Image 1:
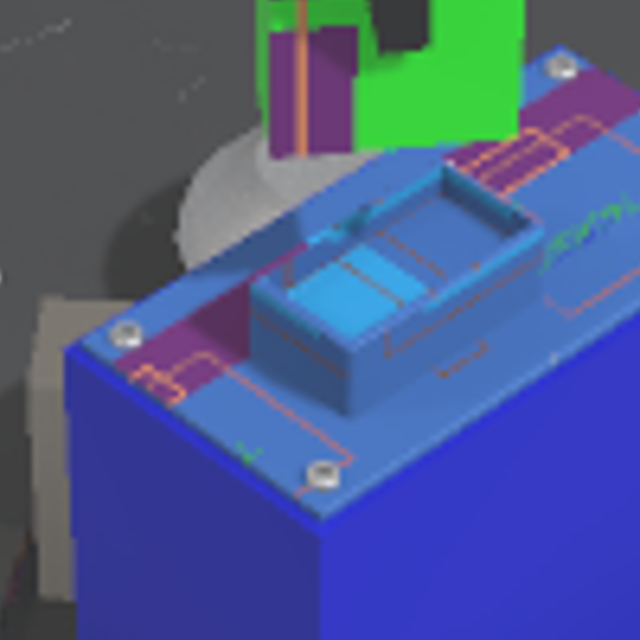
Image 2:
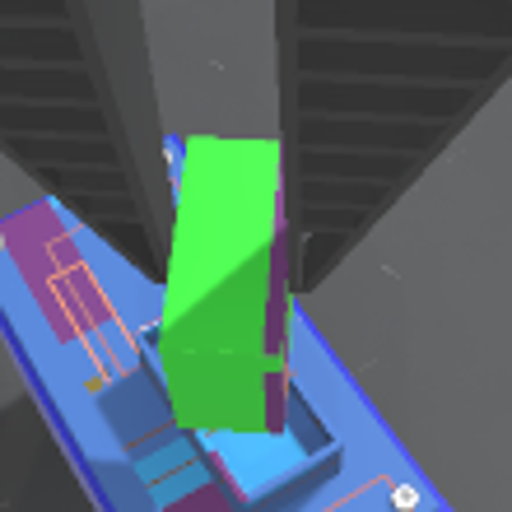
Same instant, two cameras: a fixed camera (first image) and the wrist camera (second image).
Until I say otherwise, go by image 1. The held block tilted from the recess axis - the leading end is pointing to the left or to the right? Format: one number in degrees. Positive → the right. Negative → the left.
0
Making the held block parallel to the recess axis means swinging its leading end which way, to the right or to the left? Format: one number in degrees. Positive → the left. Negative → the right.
0
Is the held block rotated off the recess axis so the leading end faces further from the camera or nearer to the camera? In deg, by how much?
0°
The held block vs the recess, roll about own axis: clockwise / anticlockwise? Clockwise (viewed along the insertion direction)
Clockwise
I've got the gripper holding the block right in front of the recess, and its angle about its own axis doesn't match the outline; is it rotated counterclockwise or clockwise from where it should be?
It's rotated 36° clockwise from where it should be.
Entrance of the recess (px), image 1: [398, 250]
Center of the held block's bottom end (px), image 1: [386, 113]
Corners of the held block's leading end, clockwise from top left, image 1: [256, 88], [499, 67], [518, 138], [271, 159]
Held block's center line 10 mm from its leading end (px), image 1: [387, 62]
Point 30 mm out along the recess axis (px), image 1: [401, 103]
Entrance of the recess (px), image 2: [235, 386]
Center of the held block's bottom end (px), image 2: [240, 331]
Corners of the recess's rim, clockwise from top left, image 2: [141, 334], [226, 287], [335, 440], [245, 494]
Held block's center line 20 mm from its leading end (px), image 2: [234, 274]
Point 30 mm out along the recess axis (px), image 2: [227, 317]
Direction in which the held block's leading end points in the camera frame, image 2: [-0.01, 0.59, 0.81]
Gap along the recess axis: 30.3 mm
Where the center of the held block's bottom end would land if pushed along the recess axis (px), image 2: [246, 399]
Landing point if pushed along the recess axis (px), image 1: [383, 261]
